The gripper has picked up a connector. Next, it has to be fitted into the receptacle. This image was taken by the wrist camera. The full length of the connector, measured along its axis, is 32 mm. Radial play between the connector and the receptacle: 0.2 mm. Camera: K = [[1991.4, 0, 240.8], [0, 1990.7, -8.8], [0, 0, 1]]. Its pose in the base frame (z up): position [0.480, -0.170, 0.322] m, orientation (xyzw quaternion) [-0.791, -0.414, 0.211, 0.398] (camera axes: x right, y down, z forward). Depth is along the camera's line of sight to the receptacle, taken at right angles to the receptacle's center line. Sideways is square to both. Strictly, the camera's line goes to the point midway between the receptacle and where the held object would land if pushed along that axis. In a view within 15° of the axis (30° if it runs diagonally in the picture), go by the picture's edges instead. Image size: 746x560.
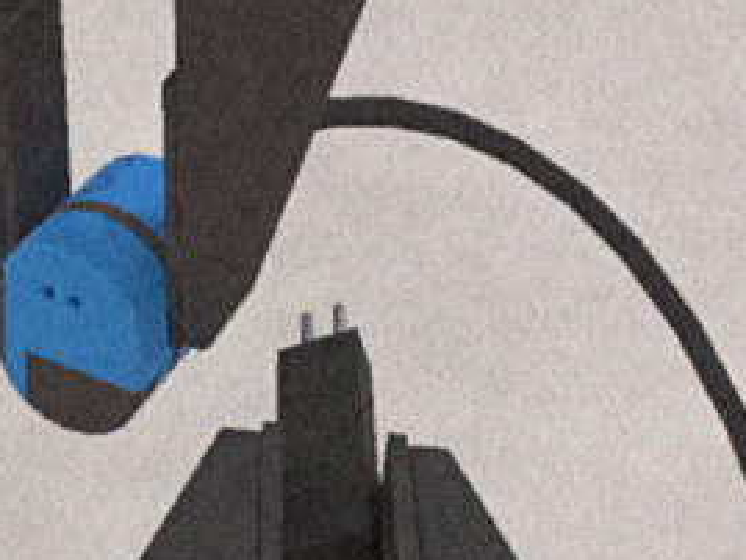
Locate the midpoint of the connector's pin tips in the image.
(323, 313)
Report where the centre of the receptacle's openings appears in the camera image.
(60, 298)
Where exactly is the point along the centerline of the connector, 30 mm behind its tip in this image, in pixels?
(329, 545)
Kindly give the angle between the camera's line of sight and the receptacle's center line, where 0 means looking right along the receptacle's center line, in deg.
47 degrees
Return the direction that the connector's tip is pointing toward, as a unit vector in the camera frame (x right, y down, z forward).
[0.03, -0.33, 0.95]
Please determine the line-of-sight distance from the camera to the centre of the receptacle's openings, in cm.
17.1 cm
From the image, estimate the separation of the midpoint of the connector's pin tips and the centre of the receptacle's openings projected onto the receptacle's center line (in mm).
3.4 mm
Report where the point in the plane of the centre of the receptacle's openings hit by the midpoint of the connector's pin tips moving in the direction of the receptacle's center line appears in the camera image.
(341, 289)
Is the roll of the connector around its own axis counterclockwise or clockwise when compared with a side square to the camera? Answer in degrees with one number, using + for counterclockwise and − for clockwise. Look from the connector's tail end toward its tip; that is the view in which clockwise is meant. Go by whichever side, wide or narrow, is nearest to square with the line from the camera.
17
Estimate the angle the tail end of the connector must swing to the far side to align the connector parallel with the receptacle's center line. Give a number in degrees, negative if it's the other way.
22
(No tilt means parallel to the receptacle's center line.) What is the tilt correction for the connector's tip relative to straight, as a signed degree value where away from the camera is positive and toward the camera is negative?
-22°
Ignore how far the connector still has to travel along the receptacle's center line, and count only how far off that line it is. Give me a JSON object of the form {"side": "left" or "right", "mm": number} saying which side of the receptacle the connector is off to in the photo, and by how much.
{"side": "right", "mm": 16.5}
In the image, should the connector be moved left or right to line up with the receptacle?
Left
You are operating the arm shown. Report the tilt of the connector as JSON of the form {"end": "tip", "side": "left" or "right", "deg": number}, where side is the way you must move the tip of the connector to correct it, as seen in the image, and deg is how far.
{"end": "tip", "side": "right", "deg": 16}
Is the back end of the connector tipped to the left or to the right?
right
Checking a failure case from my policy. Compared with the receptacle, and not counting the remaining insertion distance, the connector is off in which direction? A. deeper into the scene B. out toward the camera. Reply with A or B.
B
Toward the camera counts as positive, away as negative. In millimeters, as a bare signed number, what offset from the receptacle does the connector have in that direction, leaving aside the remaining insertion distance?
21.9
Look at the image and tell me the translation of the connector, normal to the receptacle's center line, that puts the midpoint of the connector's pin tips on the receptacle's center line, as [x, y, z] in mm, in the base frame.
[-21.3, -13.3, -10.9]
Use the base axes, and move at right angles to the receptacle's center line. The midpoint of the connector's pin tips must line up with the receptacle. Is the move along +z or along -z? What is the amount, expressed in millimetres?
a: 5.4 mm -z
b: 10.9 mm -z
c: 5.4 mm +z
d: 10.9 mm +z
b
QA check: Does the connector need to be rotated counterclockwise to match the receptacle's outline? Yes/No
No
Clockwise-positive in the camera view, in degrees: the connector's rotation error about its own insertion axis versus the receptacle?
-24°
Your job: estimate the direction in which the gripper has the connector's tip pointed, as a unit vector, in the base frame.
[-0.77, 0.56, -0.30]
